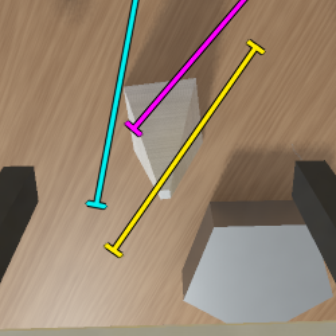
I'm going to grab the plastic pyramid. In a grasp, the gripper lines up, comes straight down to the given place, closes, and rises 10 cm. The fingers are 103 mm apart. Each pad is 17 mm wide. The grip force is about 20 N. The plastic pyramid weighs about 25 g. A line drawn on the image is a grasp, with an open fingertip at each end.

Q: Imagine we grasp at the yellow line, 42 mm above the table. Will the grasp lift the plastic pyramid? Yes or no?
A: Yes
